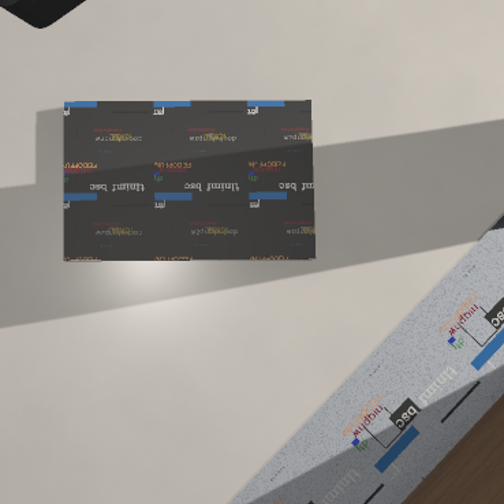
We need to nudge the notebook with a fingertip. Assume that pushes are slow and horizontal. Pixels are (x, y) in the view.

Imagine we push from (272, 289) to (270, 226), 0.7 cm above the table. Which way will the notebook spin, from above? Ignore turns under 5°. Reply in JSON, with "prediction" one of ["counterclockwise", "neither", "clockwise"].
{"prediction": "counterclockwise"}

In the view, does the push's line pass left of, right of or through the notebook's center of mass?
Right of it

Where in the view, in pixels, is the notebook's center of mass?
(187, 181)
